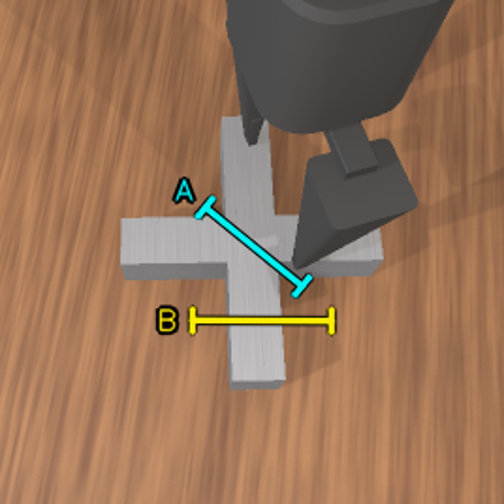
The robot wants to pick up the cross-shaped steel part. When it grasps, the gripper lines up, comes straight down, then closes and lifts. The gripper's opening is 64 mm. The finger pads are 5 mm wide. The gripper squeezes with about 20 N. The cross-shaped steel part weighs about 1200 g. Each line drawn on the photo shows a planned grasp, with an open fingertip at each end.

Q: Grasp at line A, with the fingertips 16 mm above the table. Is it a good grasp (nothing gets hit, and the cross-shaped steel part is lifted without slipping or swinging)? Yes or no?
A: Yes
